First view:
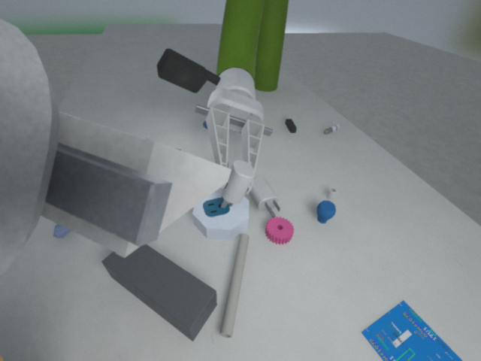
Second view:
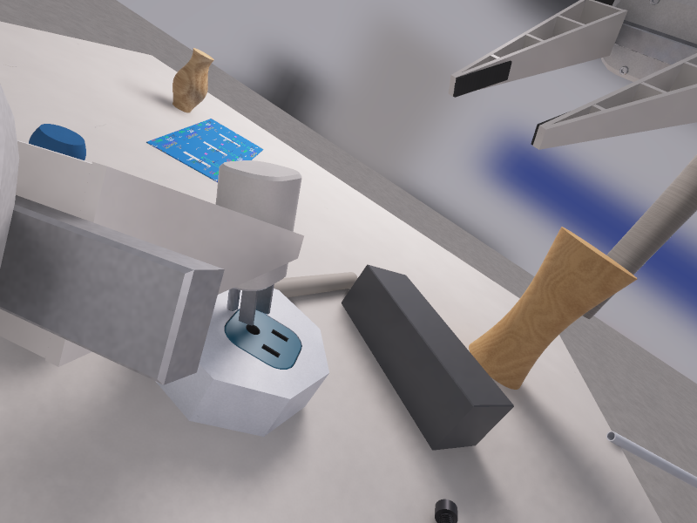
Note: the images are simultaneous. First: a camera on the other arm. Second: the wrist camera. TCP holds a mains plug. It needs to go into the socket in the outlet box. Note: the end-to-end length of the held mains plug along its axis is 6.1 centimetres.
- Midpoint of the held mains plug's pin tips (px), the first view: x=226, y=204
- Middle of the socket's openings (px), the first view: x=216, y=207
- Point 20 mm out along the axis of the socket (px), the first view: x=215, y=196
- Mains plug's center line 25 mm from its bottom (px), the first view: x=233, y=190
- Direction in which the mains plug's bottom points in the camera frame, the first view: [-0.38, 0.75, 0.55]
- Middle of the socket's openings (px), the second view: x=265, y=336
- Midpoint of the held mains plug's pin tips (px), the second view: x=244, y=313
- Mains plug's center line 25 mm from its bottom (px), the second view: x=251, y=258
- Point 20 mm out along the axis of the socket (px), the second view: x=287, y=301
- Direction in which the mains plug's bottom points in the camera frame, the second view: [-0.19, 0.92, 0.34]
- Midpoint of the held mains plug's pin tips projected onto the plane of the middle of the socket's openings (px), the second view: x=241, y=318
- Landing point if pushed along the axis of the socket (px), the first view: x=226, y=206
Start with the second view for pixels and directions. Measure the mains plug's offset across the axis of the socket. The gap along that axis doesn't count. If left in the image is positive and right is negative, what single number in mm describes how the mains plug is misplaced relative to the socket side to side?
+12.5 mm
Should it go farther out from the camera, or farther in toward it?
Farther in toward the camera, 3.1 mm.
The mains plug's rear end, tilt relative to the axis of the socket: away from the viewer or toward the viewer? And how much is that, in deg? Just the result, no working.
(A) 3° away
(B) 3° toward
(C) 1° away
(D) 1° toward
A
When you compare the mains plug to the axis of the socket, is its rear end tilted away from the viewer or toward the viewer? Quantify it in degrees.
3° away
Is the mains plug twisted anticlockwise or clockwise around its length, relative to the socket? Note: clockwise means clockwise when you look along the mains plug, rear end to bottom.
Clockwise
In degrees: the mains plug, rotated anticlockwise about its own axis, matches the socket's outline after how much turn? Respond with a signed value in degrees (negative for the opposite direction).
13
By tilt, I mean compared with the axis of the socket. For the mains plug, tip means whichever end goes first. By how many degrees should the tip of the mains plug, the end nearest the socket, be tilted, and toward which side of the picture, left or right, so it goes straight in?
20° to the left
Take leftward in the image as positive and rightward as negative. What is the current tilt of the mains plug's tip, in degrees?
-20°
